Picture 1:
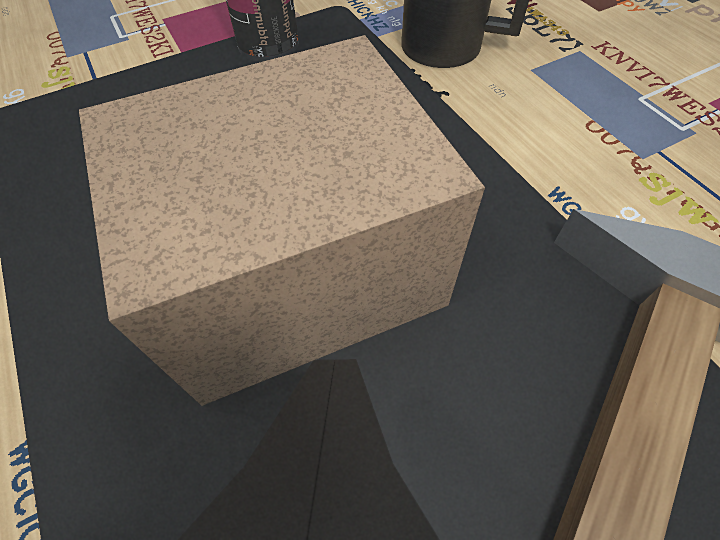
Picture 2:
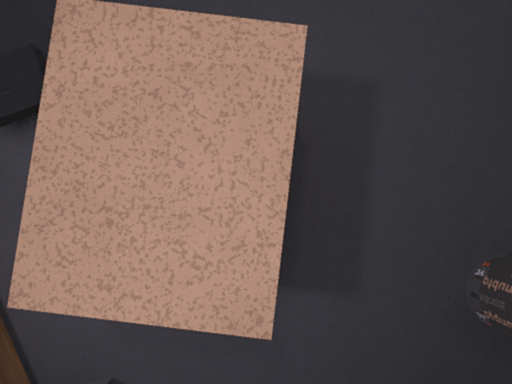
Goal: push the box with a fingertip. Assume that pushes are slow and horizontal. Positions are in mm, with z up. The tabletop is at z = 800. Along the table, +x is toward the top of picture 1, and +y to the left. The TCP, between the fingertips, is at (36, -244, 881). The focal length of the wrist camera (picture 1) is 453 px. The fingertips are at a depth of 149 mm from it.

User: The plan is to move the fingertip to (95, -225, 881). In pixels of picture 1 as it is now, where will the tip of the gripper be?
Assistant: (293, 235)

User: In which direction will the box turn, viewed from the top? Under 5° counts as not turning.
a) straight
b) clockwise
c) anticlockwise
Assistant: a
